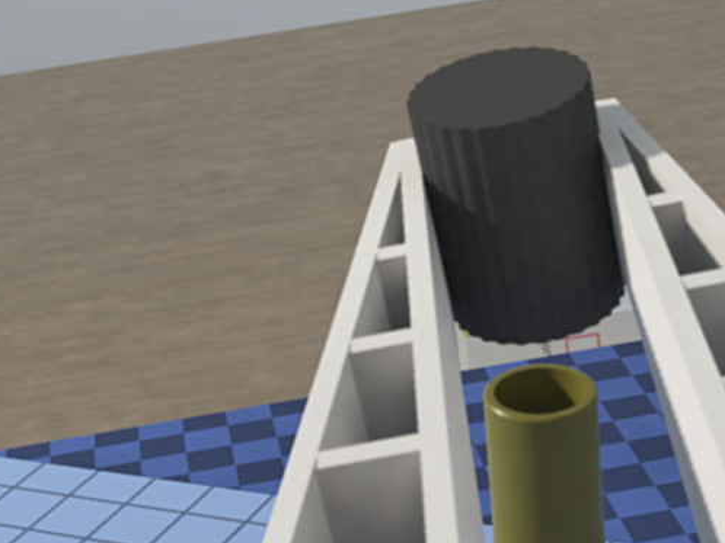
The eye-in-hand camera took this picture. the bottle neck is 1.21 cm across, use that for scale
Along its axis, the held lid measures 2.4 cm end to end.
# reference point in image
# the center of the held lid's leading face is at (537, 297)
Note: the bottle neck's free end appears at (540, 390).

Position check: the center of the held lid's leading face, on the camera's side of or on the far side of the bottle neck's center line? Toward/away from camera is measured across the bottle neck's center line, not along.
camera's side
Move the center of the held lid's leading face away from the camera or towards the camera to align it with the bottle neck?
away
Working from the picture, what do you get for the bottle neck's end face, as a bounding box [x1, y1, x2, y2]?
[483, 362, 597, 419]
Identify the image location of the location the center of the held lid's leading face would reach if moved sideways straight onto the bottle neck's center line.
(533, 276)
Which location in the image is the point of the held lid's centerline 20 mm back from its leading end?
(503, 120)
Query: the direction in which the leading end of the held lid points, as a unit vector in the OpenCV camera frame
[0.22, 0.87, 0.43]
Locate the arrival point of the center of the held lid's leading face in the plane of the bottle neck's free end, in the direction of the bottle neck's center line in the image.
(544, 412)
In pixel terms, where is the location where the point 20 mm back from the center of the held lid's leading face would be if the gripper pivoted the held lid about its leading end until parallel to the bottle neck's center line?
(527, 113)
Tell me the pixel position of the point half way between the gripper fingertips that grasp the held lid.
(512, 176)
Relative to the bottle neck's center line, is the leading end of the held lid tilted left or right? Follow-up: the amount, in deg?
right, 6.5°
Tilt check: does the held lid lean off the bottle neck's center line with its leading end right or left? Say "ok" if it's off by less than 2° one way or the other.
right
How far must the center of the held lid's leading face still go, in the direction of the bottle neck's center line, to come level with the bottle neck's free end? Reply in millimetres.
13.5 mm
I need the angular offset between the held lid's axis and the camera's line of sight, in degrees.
59.4°
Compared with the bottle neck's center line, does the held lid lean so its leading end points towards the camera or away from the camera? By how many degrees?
away, 3.6°
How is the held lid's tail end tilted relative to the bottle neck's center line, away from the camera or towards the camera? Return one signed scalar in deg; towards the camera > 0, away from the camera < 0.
3.6
